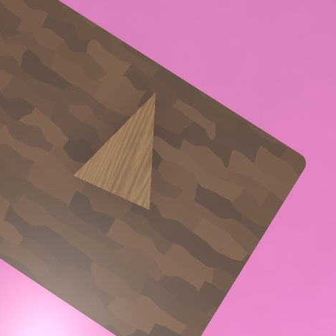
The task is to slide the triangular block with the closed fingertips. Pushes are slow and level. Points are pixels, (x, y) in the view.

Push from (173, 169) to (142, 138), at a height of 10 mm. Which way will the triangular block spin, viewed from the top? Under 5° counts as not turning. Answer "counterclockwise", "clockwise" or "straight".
counterclockwise
